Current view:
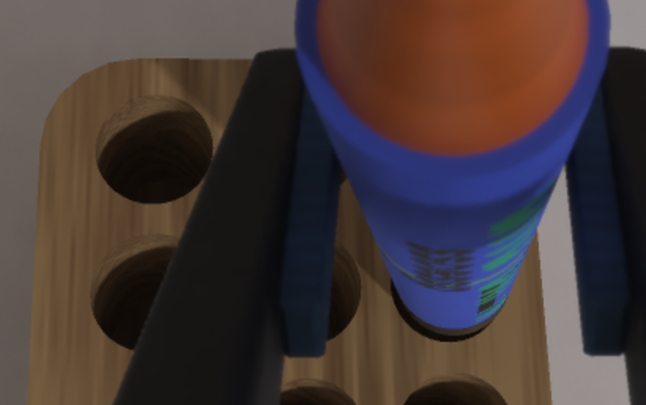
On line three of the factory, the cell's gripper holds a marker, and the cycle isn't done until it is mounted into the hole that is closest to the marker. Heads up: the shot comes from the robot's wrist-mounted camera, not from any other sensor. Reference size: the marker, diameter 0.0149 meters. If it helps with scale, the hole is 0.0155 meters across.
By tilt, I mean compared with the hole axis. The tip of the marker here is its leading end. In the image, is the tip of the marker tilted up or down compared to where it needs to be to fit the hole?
up
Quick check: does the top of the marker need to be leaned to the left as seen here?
No.
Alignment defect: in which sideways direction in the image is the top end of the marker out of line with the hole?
Left
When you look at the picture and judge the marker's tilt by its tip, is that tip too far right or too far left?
The tip is too far right.
